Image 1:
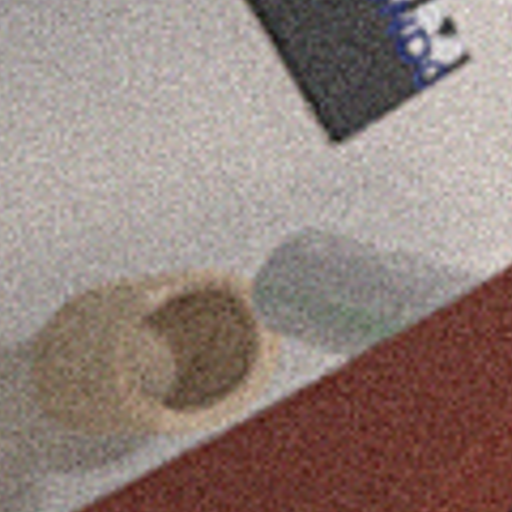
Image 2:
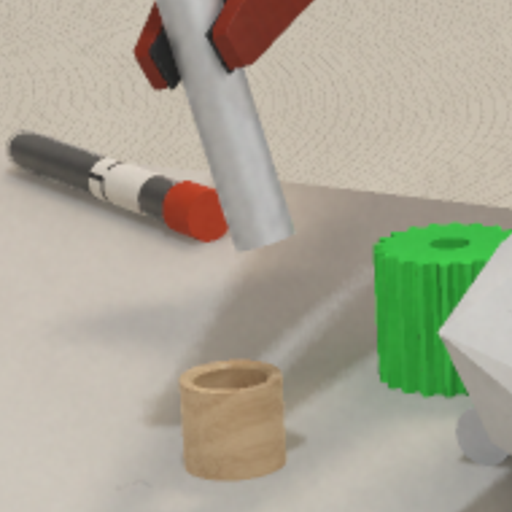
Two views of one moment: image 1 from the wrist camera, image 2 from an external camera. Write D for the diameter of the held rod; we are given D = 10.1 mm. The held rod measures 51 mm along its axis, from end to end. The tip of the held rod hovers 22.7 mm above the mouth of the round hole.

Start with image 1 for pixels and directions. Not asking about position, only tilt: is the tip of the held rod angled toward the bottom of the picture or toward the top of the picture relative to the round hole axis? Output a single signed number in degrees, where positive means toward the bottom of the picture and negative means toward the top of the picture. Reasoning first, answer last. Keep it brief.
Tip at [304, 281]
10 mm back along its center line: [379, 305]
If it were straight, that would be at [375, 273]
The difference has a component of 31.8 px toward the bottom of the picture
At about 11.3 px/mm, that's 31.8 / 11.3 = 2.8 mm
Its tail end leans asin(2.8 / 10) = 16° that way, so its tip points toward the top of the picture
Answer: -16
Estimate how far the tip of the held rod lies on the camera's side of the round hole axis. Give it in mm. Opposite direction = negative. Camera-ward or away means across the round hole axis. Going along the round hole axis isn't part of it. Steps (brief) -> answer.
Image 1: tip at [304, 281], round hole at [202, 349]
Image 2: tip at [265, 241], round hole at [230, 376]
Let g be the gap along the axis, d the offset away from image 1's camera, and s the offset downward in image 1
s ≈ -5.6 mm
In image 1 it looks 7.5 mm out along the axis: 0.5 g + 0.87 d + 0.03 s = 7.5
In image 2 it looks 21.1 mm out along the axis: 0.95 g - 0.21 d + 0.24 s = 21.1
Solving: g = 22.7 mm, d = -4.2 mm
Answer: +4.2
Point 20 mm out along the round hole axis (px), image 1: [326, 339]
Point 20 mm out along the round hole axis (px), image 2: [223, 257]
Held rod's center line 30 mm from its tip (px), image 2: [209, 63]
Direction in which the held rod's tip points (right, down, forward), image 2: [0.29, 0.95, 0.10]
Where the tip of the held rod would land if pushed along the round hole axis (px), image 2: [273, 376]
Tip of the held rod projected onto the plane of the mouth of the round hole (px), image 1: [162, 297]
